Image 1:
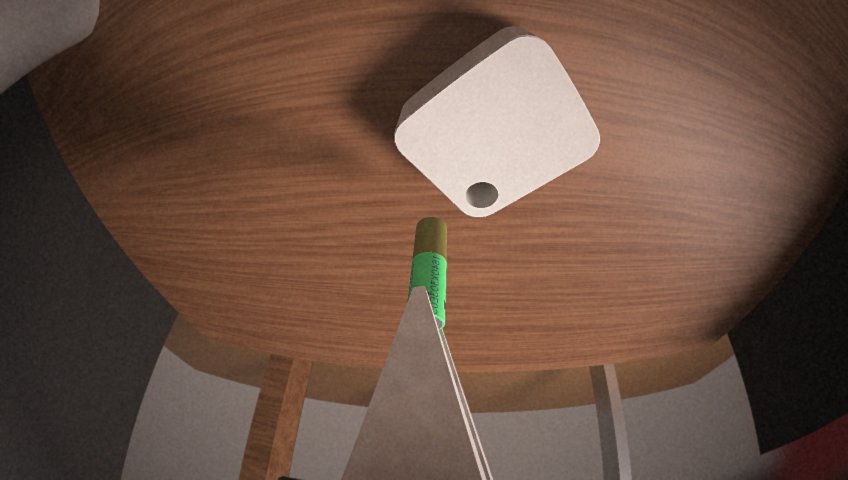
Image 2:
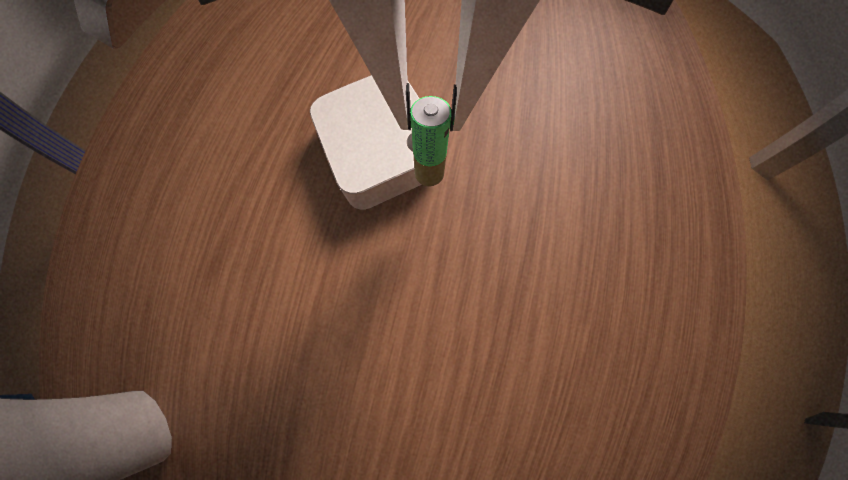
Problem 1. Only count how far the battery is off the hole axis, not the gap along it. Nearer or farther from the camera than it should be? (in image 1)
farther
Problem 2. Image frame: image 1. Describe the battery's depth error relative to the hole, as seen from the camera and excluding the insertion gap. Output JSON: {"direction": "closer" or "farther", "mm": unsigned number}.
{"direction": "farther", "mm": 9}
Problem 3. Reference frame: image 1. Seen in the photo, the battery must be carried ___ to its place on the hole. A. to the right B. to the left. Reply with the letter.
A
